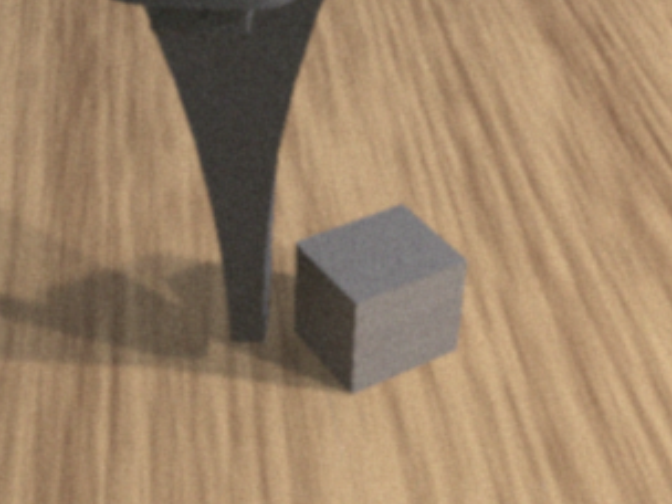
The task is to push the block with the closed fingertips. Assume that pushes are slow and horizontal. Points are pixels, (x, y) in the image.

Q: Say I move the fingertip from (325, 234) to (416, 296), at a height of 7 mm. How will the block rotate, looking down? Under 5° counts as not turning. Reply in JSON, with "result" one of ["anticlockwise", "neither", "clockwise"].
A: {"result": "clockwise"}

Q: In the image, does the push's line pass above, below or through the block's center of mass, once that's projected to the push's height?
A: Above it

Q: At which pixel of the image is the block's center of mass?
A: (377, 297)

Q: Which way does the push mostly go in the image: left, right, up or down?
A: right
